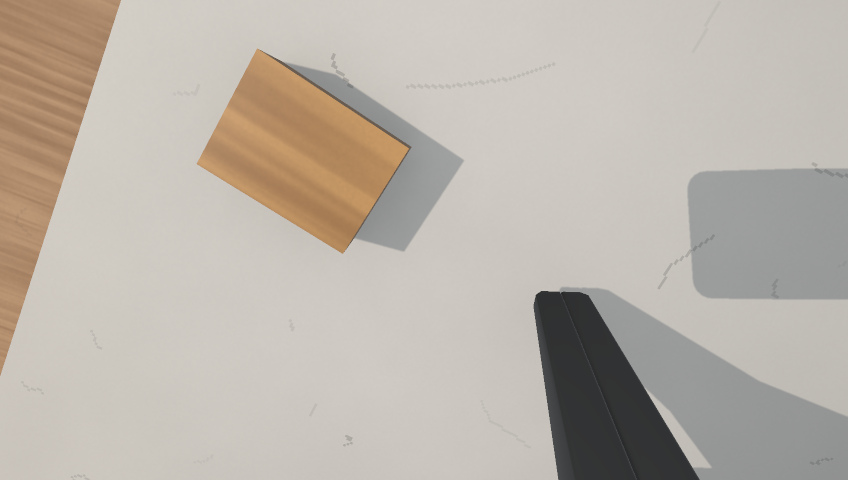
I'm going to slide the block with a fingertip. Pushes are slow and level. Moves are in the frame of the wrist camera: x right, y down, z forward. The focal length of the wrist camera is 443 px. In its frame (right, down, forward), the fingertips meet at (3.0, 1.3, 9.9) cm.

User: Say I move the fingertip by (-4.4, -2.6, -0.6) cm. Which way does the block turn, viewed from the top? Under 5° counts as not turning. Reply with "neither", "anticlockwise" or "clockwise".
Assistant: neither

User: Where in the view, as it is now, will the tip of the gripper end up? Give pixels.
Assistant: (356, 177)

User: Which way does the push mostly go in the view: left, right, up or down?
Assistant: left

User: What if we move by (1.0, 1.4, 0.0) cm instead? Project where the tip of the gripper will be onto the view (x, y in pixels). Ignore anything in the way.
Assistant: (604, 361)
